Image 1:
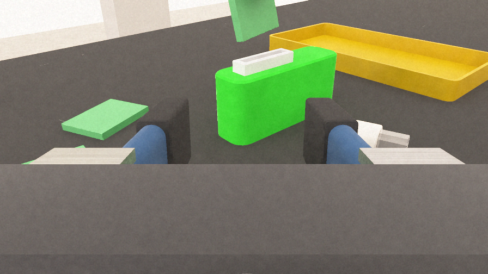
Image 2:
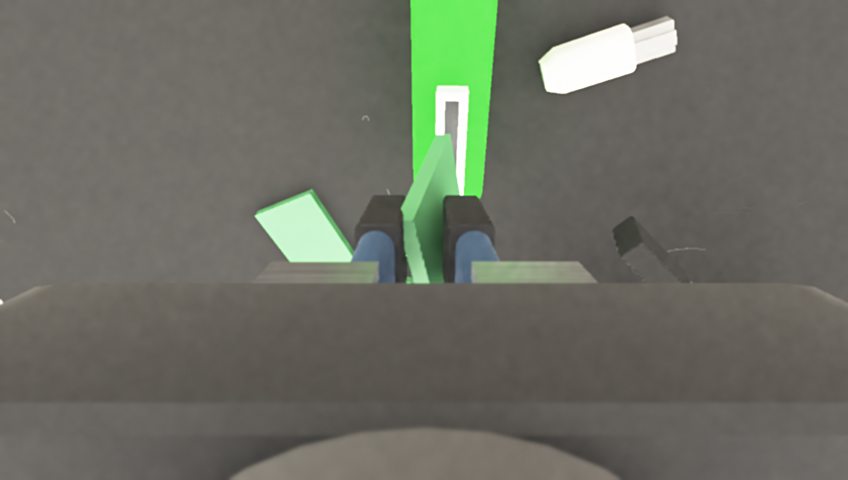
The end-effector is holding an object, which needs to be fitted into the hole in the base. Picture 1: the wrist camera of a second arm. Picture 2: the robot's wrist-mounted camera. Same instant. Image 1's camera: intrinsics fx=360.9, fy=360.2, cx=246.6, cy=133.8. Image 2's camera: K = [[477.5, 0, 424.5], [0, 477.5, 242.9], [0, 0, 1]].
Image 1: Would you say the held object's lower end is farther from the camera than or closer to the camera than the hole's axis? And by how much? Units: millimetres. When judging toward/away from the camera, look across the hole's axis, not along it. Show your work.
Image 1: leading end at [259, 33], hole at [264, 55]
Image 2: leading end at [451, 178], hole at [450, 147]
Let g be the gap along the axis, d the offset away from image 1's camera, and s the offset to the right in image 1
s ≈ -3.1 mm
In image 1 it looks 12.0 mm out along the axis: 0.96 g + 0.28 d = 12.0
In image 2 it looks 0.8 mm across the axis (right is positive): -0.74 d + 0.67 s = 0.8
Solving: g = 13.6 mm, d = -3.9 mm
Answer: 3.9 mm closer
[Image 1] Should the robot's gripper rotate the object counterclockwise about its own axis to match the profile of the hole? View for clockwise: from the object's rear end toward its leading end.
No
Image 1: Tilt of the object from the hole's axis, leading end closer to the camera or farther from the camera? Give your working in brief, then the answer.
If it were straight, the object would be seen about 77° from end-on
It's seen about 81° from end-on
Its rear end leans 81 - 77 = 4° farther from the camera, so its leading end points closer to the camera
Answer: Closer
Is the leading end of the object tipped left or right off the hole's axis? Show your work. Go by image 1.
Leading end at [259, 33]
10 mm back along its center line: [255, 15]
If it were straight, that would be at [259, 15]
The difference has a component of 3.6 px left
At about 1.82 px/mm, that's 3.6 / 1.82 = 2.0 mm
Its rear end leans asin(2.0 / 10) = 12° that way, so its leading end points right
Answer: Right
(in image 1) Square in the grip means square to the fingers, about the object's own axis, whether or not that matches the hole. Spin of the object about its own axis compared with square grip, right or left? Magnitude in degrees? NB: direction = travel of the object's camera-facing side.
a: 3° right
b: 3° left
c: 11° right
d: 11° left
c
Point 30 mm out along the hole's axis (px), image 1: [265, 2]
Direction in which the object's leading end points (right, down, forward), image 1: [0.20, 0.89, 0.40]
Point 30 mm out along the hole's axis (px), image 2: [448, 190]
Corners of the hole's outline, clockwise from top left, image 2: [444, 100], [459, 100], [455, 189], [442, 189]
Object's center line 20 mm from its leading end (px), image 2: [437, 214]
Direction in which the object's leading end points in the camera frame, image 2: [0.25, -0.65, 0.72]
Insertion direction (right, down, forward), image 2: [0.07, -0.59, 0.80]
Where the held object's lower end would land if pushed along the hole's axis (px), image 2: [452, 160]
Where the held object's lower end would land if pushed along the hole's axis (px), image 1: [258, 57]
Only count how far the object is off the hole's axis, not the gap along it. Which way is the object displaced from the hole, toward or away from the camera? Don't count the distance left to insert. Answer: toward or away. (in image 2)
away
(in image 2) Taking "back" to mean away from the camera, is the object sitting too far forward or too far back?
too far back
